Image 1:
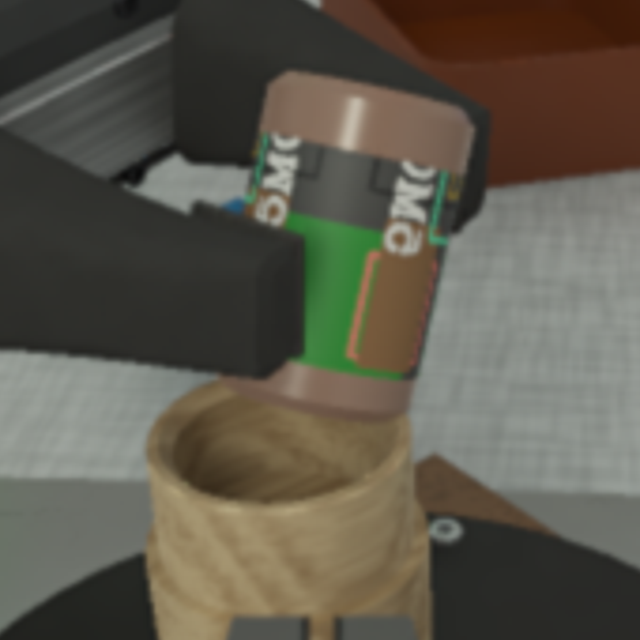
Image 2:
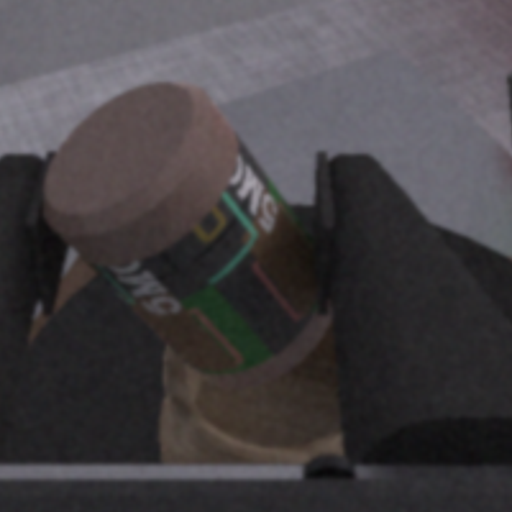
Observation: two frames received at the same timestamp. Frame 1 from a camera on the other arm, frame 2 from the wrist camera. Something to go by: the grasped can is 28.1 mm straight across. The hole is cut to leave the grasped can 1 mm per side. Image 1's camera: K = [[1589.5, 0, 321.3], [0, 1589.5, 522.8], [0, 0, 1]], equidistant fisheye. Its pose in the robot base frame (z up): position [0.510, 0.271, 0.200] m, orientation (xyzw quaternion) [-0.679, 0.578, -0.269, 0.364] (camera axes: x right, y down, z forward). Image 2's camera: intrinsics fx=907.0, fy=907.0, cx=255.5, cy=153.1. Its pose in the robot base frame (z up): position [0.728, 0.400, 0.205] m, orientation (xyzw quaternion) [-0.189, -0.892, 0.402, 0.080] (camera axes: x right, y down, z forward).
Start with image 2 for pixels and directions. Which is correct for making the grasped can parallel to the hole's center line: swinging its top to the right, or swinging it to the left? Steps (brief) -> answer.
Leading end at (264,318)
30 mm back along its center line: (168,204)
If it were straight, that would be at (264,185)
The difference has a component of 96.8 px to the left
At about 6.96 px/mm, that's 96.8 / 6.96 = 13.9 mm
Its top leans asin(13.9 / 30) = 28° that way, so its leading end points to the right
Answer: Right
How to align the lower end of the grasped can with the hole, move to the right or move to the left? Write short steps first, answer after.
Leading end at (264,318), hole at (276,360)
Gap along the axis ≈ 5.7 mm
Pushed straight in, it lands at (264,339)
Its miss has a component of 11.6 px to the left
Scale that way ≈ 6.0 px/mm
Offset = 11.6 / 6.0 = 1.9 mm
Answer: Right
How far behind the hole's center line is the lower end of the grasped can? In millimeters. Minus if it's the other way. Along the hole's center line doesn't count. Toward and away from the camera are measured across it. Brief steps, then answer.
Image 2: leading end at (264,318), hole at (276,360)
Image 1: leading end at (307,399), hole at (277,433)
Let g be the gap along the axis, d the offset away from image 2's camera, and s the offset to the right in image 2
s ≈ -1.9 mm
In image 2 it looks 6.7 mm out along the axis: 0.58 g + 0.81 d + 0.01 s = 6.7
In image 1 it looks 4.2 mm out along the axis: 0.84 g - 0.34 d - 0.42 s = 4.2
Solving: g = 5.7 mm, d = 4.2 mm
Answer: 4.2
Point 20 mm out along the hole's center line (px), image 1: (267,307)
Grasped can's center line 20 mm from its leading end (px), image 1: (338,257)
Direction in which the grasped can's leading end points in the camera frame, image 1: [-0.21, 0.95, 0.22]
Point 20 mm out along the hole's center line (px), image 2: (277,280)
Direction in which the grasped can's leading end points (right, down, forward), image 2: [0.47, 0.66, 0.59]
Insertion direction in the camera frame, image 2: [0.01, 0.75, 0.66]
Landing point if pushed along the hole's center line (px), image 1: (310,435)
